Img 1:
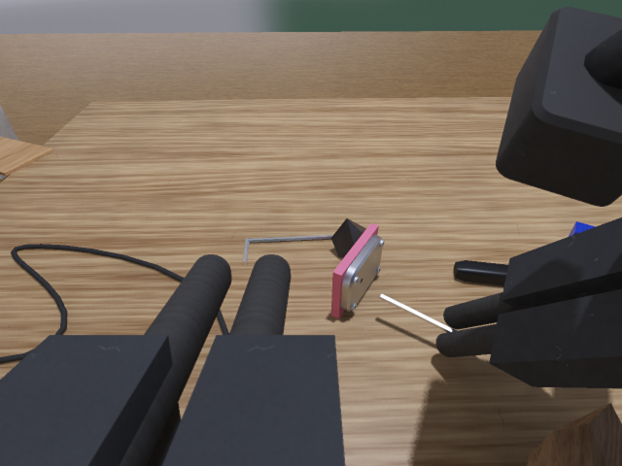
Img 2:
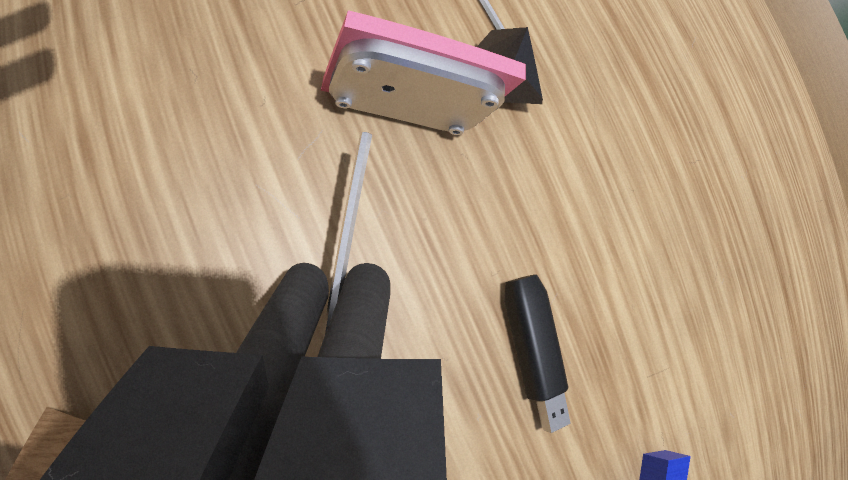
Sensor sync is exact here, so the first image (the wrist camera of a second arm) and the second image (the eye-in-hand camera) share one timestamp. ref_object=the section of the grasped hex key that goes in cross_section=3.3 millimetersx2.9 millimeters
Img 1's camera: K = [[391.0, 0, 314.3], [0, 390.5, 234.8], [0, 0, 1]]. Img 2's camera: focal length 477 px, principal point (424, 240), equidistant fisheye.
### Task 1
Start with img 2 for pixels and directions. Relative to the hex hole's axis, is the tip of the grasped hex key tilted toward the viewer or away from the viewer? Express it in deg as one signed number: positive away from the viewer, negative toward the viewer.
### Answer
-3.6

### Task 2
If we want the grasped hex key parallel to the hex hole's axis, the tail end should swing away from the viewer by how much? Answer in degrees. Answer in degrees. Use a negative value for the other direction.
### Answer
-3.6

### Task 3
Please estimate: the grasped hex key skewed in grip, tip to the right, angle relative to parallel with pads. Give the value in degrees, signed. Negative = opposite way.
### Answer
+9.1

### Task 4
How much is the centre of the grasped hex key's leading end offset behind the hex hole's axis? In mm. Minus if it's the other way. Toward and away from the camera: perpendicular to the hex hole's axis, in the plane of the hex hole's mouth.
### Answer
+1

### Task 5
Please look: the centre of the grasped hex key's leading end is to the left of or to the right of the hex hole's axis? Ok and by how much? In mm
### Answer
4 mm left

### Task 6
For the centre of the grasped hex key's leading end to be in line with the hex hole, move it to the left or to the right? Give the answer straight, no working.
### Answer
right

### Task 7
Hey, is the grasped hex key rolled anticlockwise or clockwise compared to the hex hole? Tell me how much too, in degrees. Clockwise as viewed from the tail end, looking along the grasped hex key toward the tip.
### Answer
Hard to tell from this view: probably between 14.0° anticlockwise and 52.0° anticlockwise. I'd look again from closer, or from another side.

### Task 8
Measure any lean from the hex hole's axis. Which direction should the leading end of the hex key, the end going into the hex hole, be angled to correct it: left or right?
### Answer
left

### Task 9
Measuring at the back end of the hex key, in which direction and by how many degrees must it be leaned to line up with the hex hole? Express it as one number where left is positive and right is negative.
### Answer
-2.7°
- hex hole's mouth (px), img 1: (361, 280)
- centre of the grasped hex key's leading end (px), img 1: (380, 296)
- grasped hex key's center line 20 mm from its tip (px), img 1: (413, 312)
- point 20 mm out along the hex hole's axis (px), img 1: (393, 293)
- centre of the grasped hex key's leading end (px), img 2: (366, 133)
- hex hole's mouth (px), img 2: (388, 88)
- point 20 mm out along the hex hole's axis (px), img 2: (378, 155)
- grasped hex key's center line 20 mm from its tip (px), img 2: (351, 206)
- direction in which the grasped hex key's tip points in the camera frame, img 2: [0.16, -0.98, 0.14]
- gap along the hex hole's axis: 14 mm
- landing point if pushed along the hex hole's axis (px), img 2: (373, 88)
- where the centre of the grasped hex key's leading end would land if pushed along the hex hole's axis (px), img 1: (358, 286)
